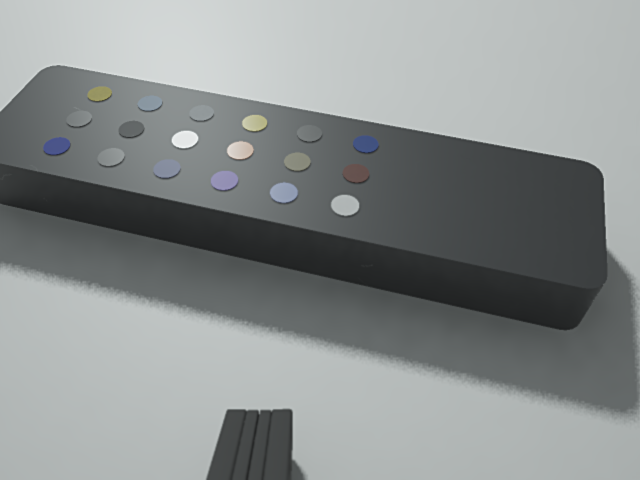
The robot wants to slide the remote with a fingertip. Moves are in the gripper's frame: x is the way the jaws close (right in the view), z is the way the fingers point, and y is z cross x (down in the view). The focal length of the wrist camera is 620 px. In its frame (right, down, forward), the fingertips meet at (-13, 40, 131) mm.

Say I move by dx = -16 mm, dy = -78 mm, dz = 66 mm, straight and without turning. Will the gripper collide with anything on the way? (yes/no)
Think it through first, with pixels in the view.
Path of the gripper's tip: (259, 430) to (218, 75)
Height above the table: 5 mm to 22 mm
After 47 mm, a finger hits the remote at (262, 221).
Answer: yes

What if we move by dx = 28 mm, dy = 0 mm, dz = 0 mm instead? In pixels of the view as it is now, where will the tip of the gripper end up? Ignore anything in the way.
(390, 429)
